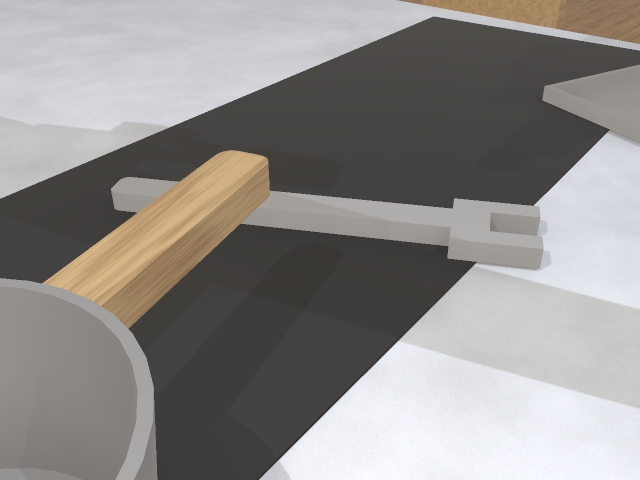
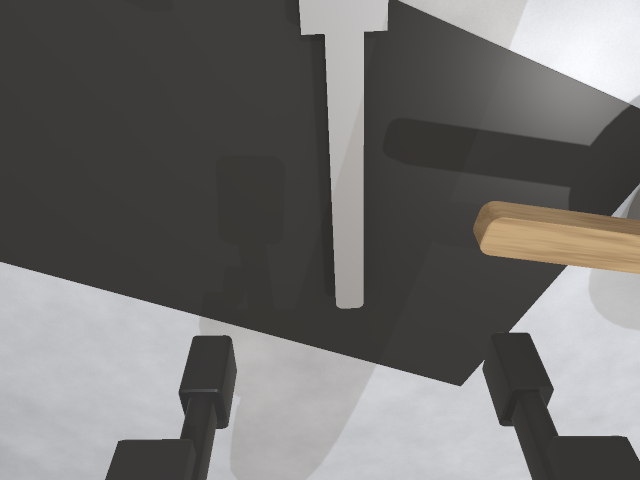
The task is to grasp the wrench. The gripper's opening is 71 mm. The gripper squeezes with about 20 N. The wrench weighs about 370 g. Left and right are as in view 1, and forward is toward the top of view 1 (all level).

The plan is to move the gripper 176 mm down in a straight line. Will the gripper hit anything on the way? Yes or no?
Yes
